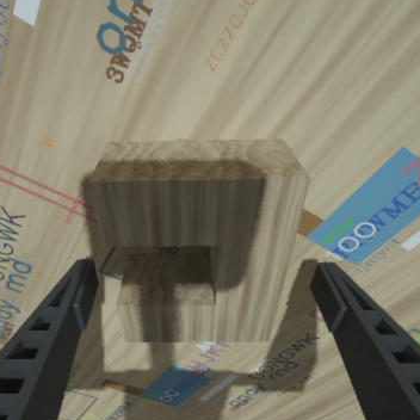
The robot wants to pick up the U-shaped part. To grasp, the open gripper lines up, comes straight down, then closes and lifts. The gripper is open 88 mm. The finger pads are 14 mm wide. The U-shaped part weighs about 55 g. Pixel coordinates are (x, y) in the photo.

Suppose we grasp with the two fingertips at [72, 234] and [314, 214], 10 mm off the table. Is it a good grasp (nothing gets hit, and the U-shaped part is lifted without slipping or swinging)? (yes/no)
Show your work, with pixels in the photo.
Way in: clear.
The fingers overlap it by 18 mm from their tips.
Width at the pads: 58 mm
Once gripped, the pads press on it head-on.
Weight: about 55 g
Center of mass: [205, 250], 12 mm horizontally from the middle of where it's gripped
The pads can hold that.
Answer: yes
